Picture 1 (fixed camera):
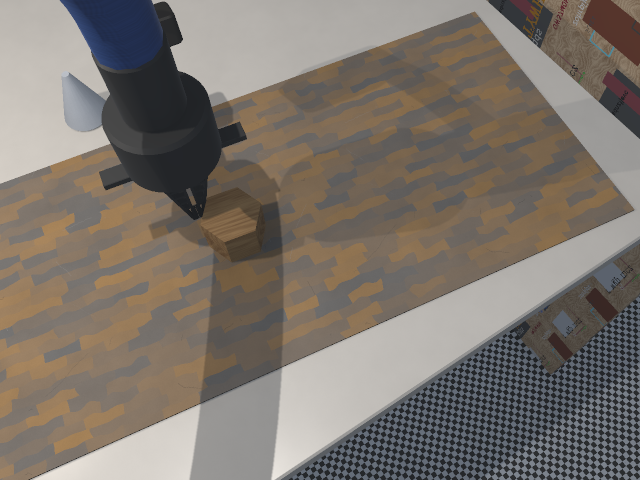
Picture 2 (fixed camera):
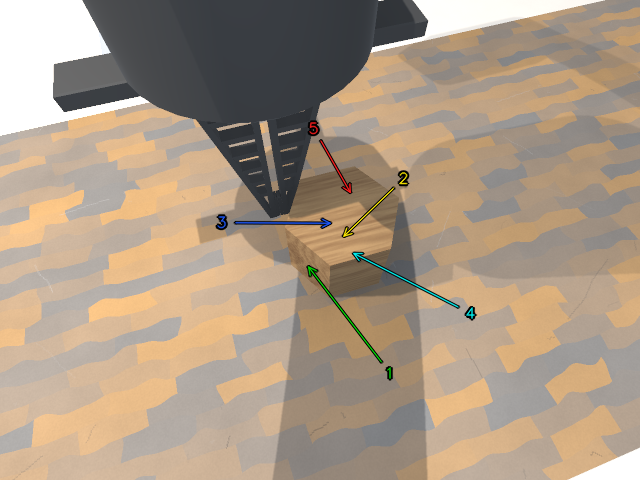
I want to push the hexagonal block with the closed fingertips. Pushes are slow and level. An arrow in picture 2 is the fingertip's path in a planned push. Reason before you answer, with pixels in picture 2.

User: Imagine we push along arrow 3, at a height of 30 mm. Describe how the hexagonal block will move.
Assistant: Center of mass: (341, 233)
Path: (235, 222) to (330, 223)
The line of the push goes through the center of mass.
That leaves almost no lever to turn it.
Answer: It slides along with almost no turn.
